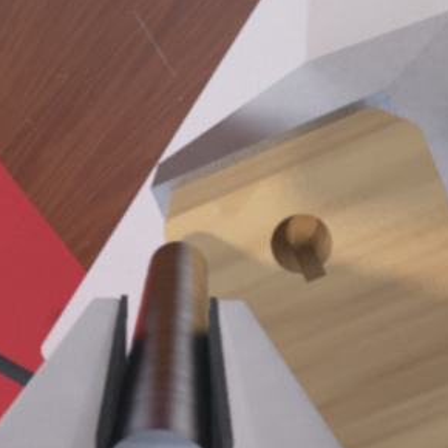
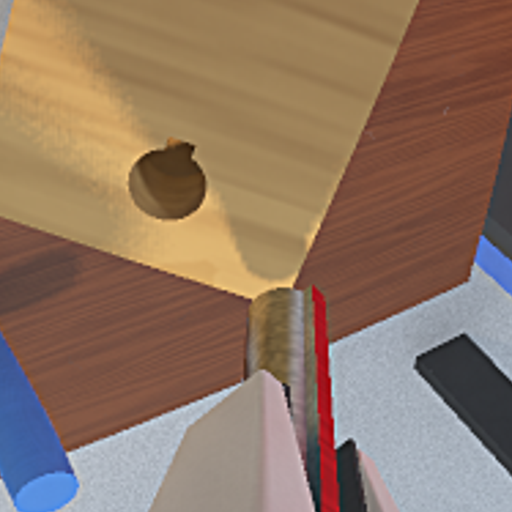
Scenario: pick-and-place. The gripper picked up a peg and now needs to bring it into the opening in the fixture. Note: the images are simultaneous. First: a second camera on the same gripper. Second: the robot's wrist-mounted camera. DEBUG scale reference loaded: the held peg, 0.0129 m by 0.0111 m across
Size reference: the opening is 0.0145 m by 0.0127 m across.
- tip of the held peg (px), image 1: (177, 269)

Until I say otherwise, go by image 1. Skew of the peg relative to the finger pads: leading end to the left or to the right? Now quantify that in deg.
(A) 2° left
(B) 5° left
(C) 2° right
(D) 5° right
C
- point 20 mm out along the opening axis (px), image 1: (320, 283)
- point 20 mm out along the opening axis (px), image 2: (149, 247)
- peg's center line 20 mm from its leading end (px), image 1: (173, 319)
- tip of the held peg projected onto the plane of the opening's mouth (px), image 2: (283, 275)
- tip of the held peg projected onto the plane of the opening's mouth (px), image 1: (179, 247)
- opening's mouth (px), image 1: (301, 243)
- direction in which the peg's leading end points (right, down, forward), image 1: [0.02, -0.09, 1.00]
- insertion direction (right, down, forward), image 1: [0.02, -0.09, 1.00]
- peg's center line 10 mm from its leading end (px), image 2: (282, 356)
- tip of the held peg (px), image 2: (283, 317)

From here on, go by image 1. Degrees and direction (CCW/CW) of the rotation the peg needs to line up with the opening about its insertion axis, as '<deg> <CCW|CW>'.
26 CCW

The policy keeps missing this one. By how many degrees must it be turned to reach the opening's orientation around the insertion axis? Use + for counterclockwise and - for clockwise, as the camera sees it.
26°
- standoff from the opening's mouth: 12.3 mm
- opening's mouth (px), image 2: (167, 185)

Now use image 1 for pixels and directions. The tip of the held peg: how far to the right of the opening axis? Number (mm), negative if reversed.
-24.7
